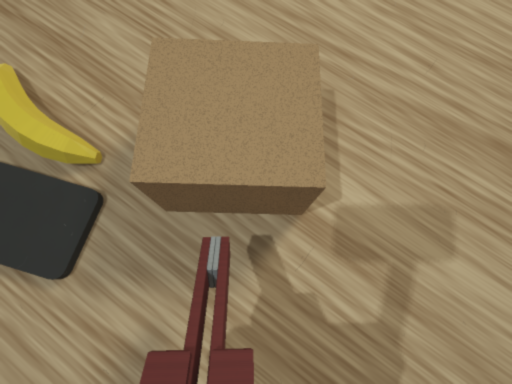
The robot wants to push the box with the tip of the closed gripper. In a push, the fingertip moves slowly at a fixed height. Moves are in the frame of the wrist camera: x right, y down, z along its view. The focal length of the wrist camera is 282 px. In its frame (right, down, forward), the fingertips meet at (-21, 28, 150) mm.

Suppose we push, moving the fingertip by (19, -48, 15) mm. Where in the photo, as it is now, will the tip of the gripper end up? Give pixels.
(252, 158)

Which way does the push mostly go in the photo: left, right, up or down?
up

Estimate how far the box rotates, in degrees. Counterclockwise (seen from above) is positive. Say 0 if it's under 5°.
9
